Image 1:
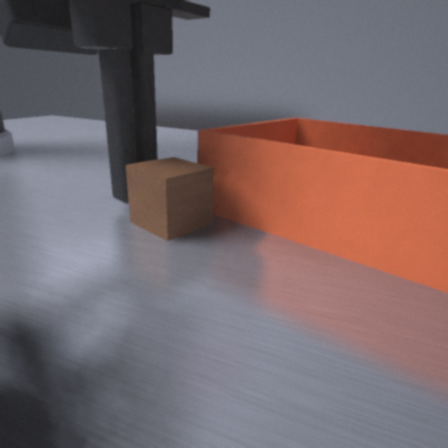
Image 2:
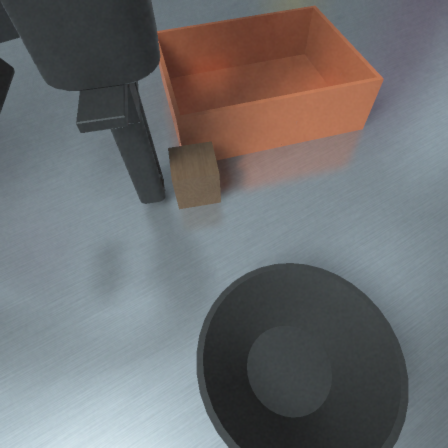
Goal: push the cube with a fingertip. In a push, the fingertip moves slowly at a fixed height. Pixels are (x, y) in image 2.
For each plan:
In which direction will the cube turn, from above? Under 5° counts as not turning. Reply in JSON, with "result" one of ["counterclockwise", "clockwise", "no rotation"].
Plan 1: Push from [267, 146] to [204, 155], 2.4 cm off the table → {"result": "counterclockwise"}
